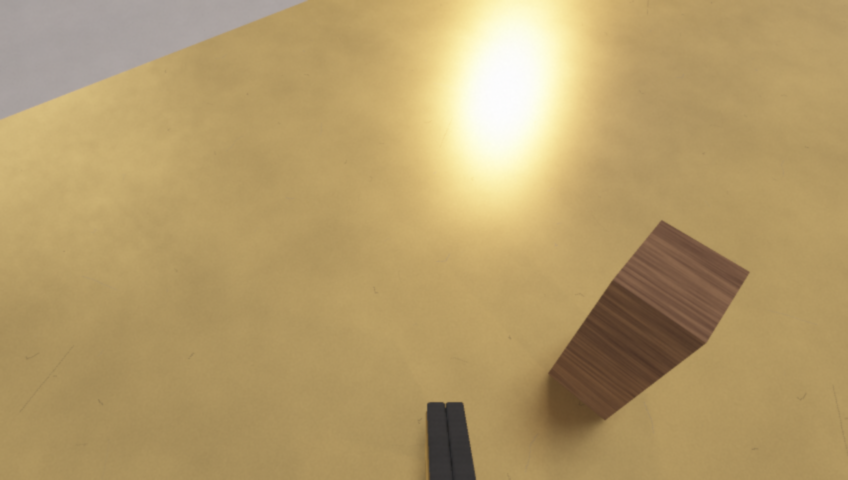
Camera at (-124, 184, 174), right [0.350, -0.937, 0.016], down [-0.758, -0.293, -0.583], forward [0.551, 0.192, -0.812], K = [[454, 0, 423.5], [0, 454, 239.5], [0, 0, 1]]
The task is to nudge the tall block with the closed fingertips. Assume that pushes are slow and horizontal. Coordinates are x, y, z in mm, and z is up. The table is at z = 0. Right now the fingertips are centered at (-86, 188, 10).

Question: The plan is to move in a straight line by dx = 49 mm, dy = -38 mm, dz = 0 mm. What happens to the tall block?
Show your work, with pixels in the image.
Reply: The push goes from (444, 432) to (580, 344).
In the image, it goes mostly right.
The center of mass is at (629, 332). Projected to the push's height, it's at (603, 361).
The push's line passes above the center of mass.
Pushing right, above the center of mass, turns it clockwise.
Answer: It slides, and turns clockwise by about 35° (seen from above).

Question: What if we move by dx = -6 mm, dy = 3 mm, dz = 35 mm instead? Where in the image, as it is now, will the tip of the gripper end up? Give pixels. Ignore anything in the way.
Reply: (435, 421)

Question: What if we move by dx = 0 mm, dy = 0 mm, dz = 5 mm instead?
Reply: (445, 429)
